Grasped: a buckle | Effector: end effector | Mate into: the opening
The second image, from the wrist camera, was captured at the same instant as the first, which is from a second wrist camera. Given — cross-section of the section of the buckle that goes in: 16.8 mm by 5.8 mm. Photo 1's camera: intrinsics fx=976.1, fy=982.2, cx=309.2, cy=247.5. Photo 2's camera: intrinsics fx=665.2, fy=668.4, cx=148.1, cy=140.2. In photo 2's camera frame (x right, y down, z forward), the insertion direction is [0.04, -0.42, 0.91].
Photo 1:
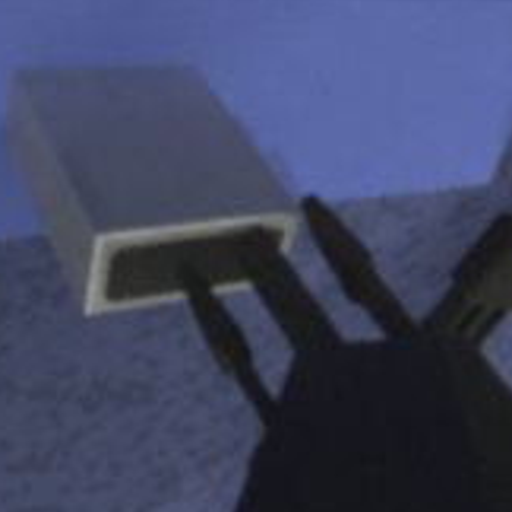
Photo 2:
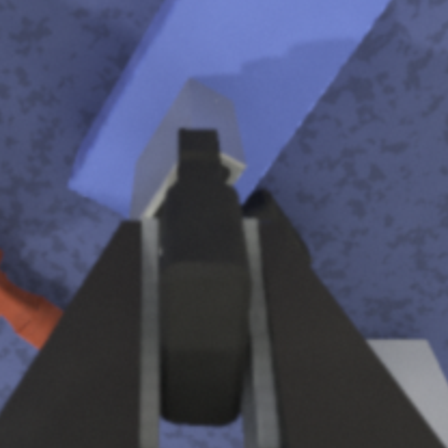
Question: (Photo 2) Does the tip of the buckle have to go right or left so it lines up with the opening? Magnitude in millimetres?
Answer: left, 1.9 mm
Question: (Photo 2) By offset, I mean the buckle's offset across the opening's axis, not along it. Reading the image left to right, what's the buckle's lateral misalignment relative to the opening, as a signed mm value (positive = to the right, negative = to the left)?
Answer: +1.9 mm
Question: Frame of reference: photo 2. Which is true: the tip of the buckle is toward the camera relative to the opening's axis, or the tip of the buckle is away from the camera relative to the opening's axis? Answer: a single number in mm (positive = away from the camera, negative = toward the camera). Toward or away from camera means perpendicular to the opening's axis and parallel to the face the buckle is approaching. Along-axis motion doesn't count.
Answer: -5.3
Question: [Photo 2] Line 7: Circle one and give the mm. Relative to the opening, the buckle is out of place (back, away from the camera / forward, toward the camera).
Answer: Forward, toward the camera, 5.3 mm
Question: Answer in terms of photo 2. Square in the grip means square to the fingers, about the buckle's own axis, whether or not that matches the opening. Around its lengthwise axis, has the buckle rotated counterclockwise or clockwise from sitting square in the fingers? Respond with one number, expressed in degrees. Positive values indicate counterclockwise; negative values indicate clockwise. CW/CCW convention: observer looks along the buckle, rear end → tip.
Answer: 0
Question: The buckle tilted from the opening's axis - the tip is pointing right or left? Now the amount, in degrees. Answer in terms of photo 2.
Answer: right, 1°
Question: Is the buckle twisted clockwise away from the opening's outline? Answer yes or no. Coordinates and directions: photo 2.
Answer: No
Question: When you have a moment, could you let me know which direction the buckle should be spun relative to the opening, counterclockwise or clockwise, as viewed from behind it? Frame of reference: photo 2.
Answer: Clockwise
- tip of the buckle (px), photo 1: (252, 248)
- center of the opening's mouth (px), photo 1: (197, 264)
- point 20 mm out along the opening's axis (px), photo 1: (292, 424)
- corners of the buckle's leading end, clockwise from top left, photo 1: (173, 267), (314, 191), (325, 229), (191, 303)
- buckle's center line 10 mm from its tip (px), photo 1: (299, 318)
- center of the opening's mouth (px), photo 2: (185, 204)
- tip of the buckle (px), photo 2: (195, 174)
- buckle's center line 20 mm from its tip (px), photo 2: (198, 249)
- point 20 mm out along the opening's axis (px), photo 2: (187, 284)
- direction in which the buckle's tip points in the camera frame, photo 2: [0.05, -0.42, 0.91]
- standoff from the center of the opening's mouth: 0.2 mm
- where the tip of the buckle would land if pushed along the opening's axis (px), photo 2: (195, 173)
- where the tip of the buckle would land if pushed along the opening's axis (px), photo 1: (251, 246)
